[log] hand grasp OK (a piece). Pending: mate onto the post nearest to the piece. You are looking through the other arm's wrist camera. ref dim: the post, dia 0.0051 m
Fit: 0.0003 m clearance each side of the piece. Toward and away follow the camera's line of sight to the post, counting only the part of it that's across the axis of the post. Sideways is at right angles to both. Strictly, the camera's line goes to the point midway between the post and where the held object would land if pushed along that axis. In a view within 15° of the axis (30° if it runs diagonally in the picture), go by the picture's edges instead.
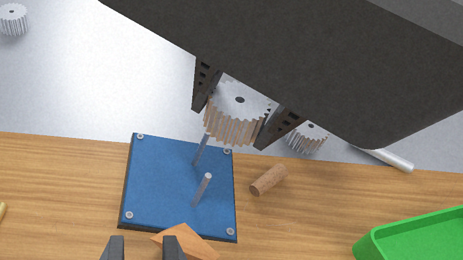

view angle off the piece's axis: 48 deg
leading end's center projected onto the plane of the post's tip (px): (206, 175)
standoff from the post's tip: 58 mm
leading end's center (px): (231, 125)
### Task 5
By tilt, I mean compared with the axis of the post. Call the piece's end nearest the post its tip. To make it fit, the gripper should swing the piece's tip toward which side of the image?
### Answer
Left
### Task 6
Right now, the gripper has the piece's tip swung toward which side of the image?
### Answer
Right
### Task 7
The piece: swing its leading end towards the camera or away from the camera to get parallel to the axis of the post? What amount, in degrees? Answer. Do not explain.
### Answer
away, 2 deg
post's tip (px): (208, 175)
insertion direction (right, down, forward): [-0.15, 0.62, 0.77]
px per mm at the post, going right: 1.4
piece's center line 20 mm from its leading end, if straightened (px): (242, 103)
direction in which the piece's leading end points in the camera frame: [-0.06, 0.69, 0.72]
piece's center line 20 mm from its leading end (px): (239, 101)
